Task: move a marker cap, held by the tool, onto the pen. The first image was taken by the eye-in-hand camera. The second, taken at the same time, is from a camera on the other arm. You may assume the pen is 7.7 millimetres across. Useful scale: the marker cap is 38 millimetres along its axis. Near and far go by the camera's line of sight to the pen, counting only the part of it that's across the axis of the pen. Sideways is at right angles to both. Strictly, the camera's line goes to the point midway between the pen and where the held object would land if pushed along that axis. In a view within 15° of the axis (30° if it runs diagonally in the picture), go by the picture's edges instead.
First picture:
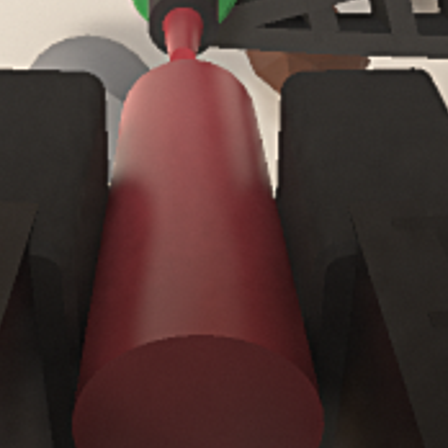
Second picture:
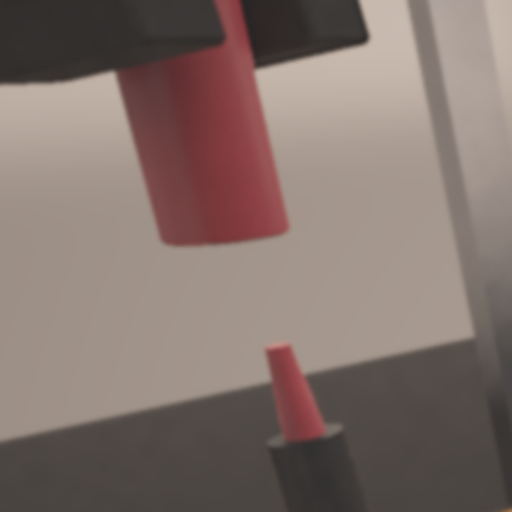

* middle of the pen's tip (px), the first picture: (182, 59)
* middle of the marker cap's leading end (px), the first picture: (188, 121)
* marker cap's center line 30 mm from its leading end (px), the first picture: (195, 334)
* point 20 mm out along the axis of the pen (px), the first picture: (181, 168)
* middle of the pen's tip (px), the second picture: (277, 345)
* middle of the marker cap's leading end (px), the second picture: (227, 237)
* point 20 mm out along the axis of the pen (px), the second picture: (205, 116)
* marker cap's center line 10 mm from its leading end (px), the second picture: (197, 117)
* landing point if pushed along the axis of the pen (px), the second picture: (262, 347)
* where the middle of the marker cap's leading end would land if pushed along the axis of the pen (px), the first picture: (188, 72)

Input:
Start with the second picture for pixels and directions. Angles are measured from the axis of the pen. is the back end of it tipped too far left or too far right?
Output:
right

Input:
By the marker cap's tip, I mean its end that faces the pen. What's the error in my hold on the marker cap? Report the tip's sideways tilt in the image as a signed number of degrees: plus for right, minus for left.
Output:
-3°

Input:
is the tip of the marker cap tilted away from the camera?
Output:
yes

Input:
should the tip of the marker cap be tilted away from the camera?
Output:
no

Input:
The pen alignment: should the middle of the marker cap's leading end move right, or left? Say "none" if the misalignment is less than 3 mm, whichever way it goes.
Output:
none

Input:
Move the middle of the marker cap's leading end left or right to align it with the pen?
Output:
right

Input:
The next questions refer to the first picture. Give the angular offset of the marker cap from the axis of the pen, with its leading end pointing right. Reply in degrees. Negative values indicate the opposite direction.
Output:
0

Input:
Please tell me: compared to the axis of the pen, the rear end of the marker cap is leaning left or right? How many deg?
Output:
0°
